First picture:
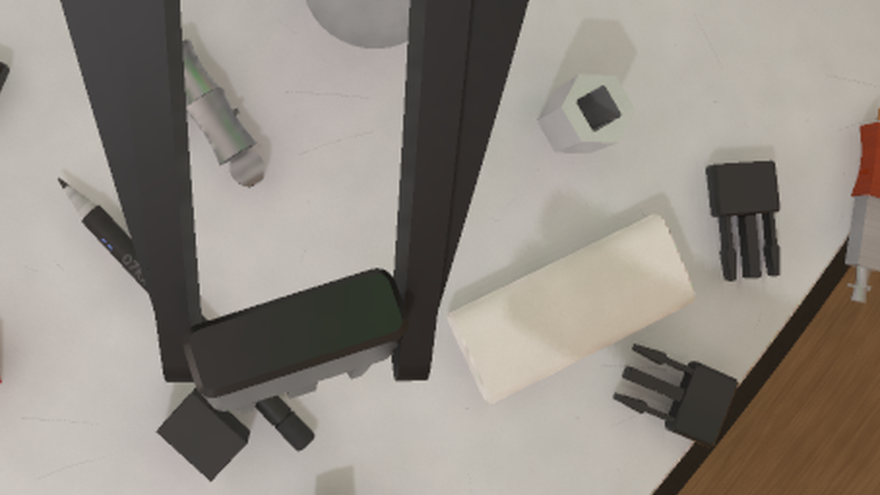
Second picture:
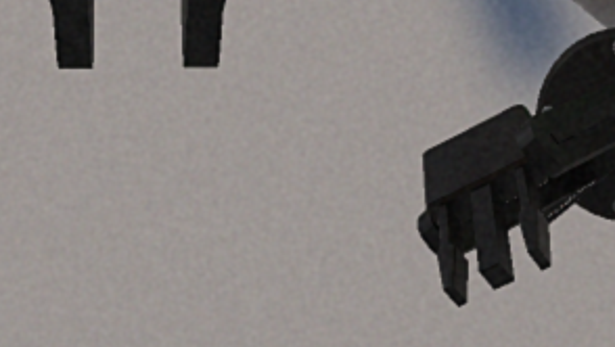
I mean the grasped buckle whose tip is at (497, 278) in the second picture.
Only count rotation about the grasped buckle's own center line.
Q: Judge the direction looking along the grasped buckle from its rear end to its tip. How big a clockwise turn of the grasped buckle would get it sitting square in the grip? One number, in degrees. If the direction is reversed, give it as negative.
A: +18
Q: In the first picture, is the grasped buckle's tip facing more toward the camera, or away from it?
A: Away
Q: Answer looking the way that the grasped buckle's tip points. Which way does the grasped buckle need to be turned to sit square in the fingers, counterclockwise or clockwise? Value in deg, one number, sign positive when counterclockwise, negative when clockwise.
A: -18
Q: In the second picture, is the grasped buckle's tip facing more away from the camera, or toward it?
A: Toward
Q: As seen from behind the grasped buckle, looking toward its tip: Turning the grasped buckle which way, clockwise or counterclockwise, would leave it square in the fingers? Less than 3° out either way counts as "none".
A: Clockwise
